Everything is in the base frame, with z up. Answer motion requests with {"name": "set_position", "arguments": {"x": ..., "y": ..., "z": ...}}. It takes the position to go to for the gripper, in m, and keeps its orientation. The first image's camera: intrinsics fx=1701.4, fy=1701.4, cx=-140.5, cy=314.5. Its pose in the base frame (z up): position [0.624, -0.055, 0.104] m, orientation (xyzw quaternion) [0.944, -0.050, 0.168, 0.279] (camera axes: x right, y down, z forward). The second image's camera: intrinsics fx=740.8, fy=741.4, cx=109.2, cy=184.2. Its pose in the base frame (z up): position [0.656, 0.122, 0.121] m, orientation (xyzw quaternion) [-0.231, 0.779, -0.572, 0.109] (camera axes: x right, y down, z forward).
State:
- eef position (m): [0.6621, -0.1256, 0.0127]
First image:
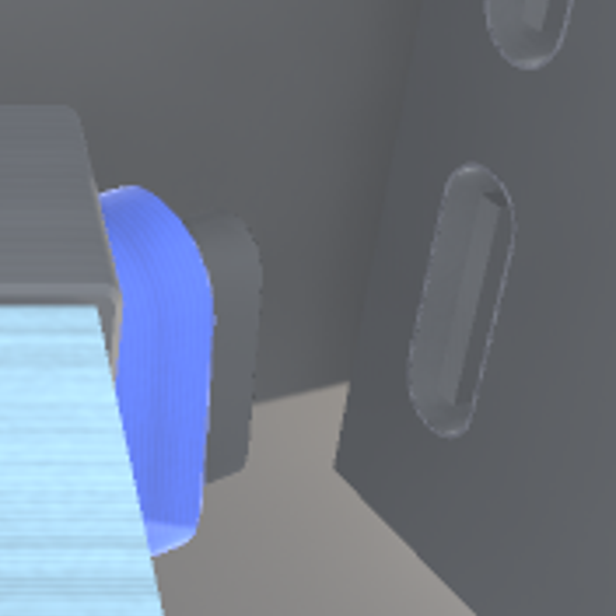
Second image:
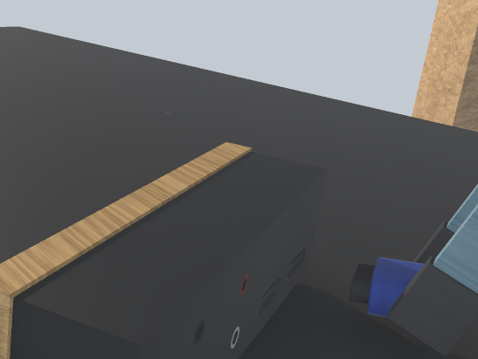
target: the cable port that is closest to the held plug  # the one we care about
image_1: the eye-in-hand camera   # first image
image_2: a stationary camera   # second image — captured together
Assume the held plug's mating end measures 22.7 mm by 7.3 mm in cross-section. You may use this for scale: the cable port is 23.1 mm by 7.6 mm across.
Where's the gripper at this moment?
[0.6621, -0.1256, 0.0127]
